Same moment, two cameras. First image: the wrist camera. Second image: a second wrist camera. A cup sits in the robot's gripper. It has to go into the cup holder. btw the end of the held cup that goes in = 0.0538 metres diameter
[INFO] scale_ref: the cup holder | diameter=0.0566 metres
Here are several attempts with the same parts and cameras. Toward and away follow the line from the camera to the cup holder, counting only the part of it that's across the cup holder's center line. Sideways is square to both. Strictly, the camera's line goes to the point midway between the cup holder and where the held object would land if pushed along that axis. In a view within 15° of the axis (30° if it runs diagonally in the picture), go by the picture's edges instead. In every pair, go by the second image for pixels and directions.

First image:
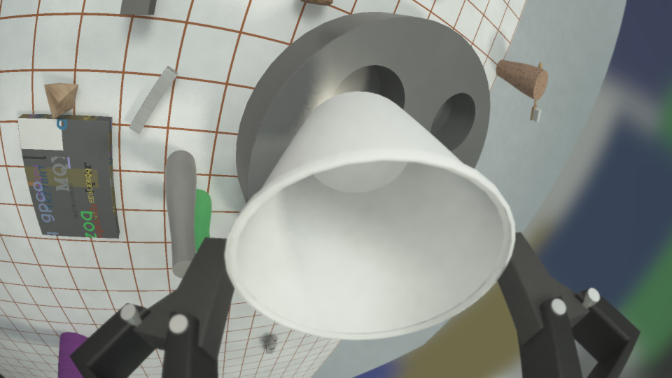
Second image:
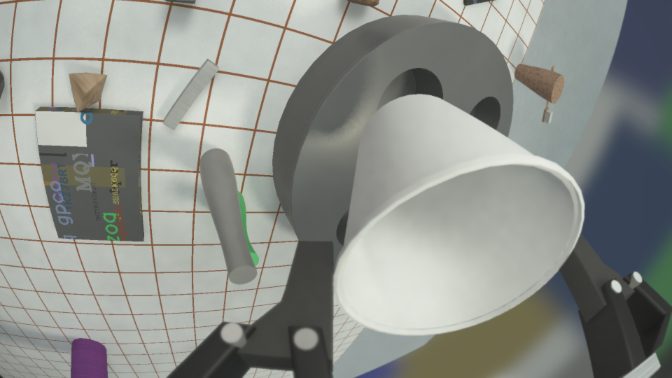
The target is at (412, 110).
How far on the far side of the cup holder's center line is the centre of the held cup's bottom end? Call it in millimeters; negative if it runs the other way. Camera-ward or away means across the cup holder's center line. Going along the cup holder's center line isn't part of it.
-28

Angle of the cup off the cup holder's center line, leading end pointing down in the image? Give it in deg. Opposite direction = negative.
-12.6

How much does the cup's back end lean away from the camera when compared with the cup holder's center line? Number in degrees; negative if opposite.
-23.4
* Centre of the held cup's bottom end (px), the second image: (415, 148)
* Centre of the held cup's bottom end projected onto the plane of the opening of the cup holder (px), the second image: (369, 115)

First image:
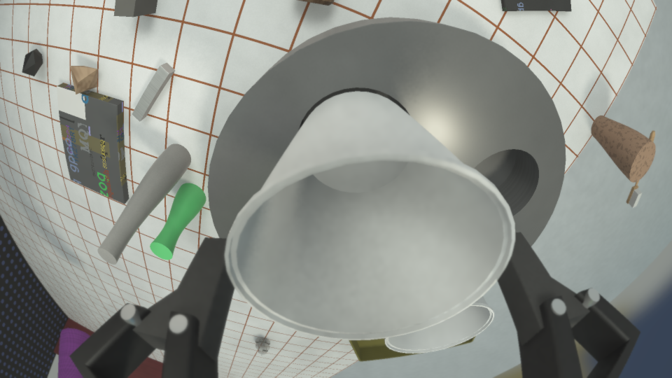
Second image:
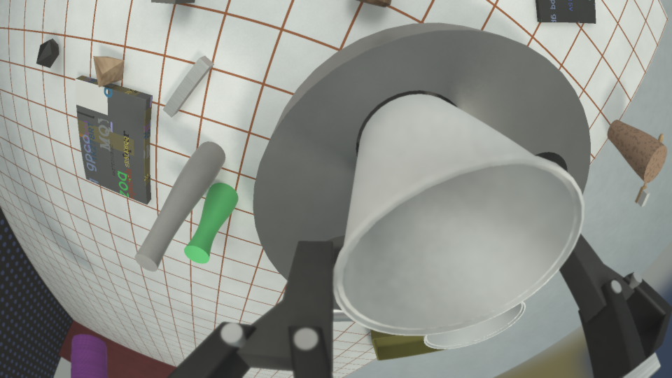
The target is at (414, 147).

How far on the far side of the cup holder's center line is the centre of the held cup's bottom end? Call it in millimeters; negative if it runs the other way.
0

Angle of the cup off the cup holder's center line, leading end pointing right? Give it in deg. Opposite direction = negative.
0.0

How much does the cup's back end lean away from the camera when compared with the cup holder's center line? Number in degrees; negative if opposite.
0.0
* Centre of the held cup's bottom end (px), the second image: (415, 148)
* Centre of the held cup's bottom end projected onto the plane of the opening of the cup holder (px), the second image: (414, 147)

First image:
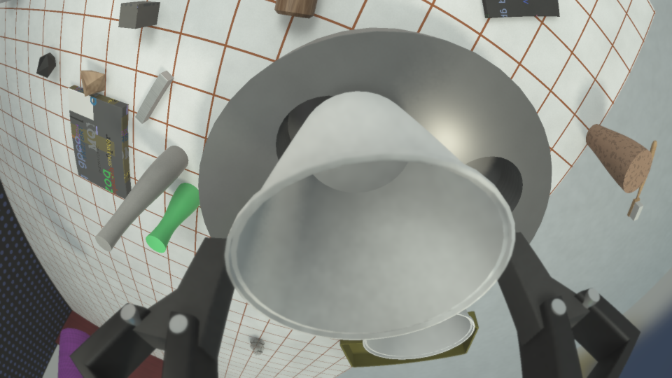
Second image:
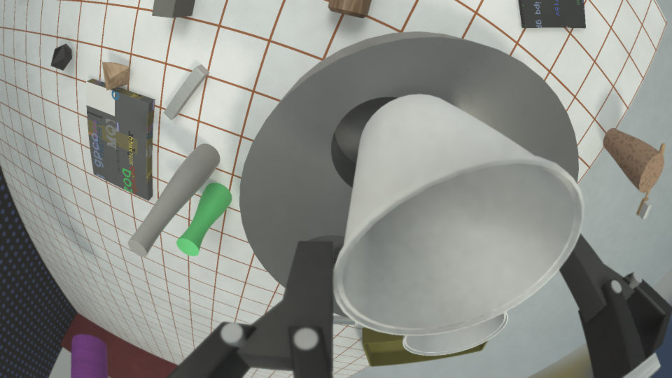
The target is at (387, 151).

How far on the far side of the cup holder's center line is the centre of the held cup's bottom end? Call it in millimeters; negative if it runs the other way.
0

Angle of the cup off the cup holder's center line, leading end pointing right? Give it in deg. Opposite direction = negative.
-2.1

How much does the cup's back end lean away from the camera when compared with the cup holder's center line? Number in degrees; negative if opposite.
2.8
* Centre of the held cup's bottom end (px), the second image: (415, 148)
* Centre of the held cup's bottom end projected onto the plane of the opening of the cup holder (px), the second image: (413, 143)

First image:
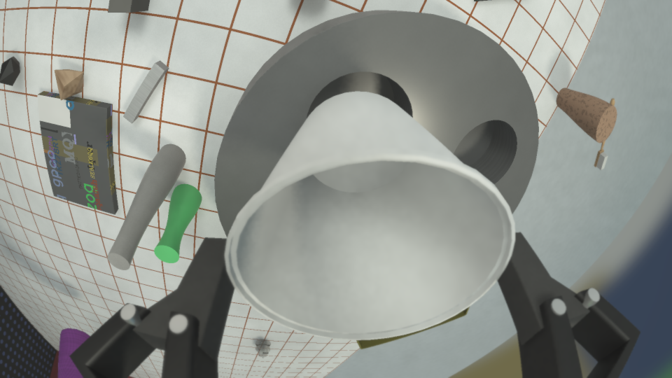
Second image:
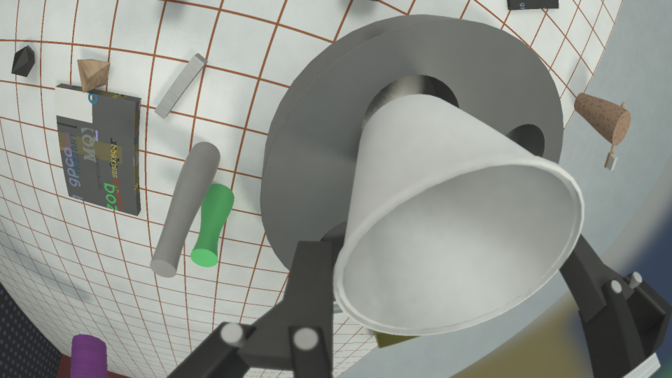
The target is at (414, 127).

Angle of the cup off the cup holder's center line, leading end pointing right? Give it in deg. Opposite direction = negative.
6.7
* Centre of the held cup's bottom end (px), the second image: (415, 148)
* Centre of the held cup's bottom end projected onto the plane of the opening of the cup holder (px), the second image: (403, 133)

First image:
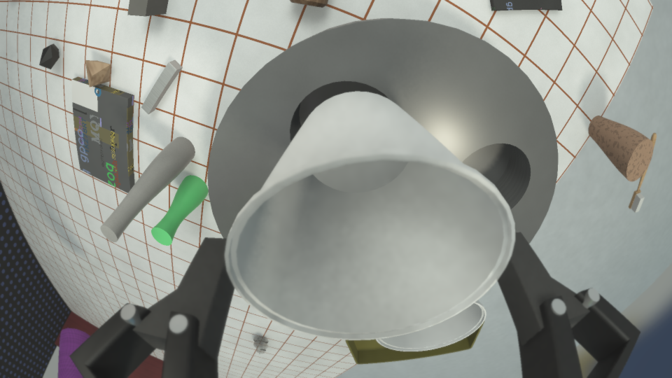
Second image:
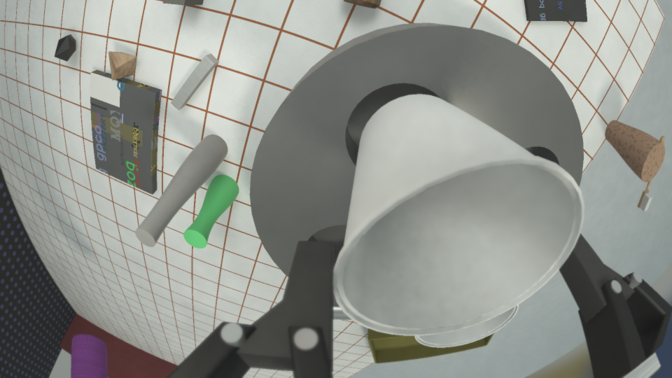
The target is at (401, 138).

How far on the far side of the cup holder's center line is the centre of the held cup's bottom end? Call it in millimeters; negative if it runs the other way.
3

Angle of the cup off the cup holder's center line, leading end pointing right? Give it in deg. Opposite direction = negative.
-1.2

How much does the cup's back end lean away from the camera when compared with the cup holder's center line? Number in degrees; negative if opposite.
2.9
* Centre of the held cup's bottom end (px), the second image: (415, 148)
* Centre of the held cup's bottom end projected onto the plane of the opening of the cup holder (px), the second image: (411, 139)
